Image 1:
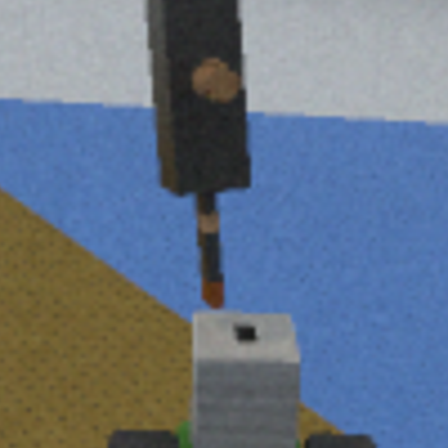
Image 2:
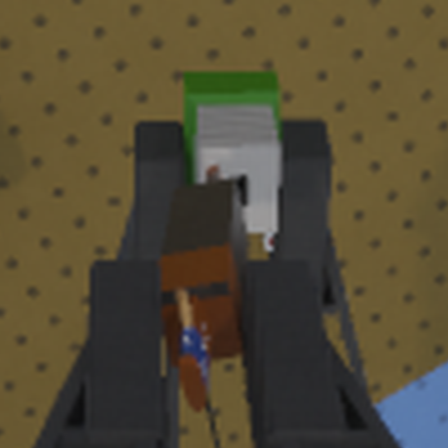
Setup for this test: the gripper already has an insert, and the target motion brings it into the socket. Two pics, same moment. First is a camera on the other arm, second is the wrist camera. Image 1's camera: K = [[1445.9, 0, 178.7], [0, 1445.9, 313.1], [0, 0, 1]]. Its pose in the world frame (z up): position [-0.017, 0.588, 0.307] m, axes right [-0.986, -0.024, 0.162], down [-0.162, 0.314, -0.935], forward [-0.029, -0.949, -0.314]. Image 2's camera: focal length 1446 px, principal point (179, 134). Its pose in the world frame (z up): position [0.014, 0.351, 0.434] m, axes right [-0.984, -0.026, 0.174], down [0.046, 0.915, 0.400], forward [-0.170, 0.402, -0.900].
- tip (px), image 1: (213, 304)
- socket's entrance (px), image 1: (245, 333)
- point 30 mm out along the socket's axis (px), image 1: (256, 58)
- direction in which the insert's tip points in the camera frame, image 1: [0.08, 0.97, 0.23]
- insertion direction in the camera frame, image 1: [-0.02, 0.94, 0.35]
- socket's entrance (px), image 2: (239, 192)
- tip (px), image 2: (216, 179)
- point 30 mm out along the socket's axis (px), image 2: (257, 309)
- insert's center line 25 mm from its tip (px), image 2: (207, 252)
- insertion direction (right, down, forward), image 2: [-0.03, -0.44, 0.90]
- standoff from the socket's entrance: 2 mm
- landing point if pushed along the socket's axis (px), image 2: (215, 172)
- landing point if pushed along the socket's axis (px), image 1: (213, 322)

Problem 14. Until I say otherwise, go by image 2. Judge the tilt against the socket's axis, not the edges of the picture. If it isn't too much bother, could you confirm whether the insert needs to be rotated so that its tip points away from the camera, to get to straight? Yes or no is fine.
No

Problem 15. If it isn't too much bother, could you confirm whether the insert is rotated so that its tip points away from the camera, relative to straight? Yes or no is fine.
Yes

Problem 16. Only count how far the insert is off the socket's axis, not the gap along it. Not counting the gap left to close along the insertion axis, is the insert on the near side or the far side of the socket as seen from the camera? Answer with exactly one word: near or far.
near

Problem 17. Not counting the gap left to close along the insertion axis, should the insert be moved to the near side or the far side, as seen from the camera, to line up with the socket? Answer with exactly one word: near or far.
far

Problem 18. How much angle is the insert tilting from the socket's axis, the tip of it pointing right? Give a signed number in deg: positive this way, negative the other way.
+5

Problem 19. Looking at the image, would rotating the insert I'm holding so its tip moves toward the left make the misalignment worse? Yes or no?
No

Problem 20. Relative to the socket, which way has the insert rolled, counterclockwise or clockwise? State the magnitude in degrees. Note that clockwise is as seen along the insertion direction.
Unclear from this view: probably between 6 degrees clockwise and 33 degrees counterclockwise. I'd look again from closer, or from another side.

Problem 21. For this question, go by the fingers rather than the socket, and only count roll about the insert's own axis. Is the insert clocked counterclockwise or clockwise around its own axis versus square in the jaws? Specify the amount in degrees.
Unclear from this view: somewhere between 8 degrees clockwise and 30 degrees counterclockwise. I'd look again from closer, or from another side.

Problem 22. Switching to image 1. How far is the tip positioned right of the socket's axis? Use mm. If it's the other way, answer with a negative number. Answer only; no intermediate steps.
-4

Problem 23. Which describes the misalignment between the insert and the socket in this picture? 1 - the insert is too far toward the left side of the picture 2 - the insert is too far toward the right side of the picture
1

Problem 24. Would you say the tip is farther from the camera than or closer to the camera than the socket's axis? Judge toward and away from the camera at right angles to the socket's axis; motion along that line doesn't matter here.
farther

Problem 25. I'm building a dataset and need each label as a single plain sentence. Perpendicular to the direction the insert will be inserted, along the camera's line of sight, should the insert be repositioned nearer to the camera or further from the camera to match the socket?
It should be repositioned nearer to the camera.
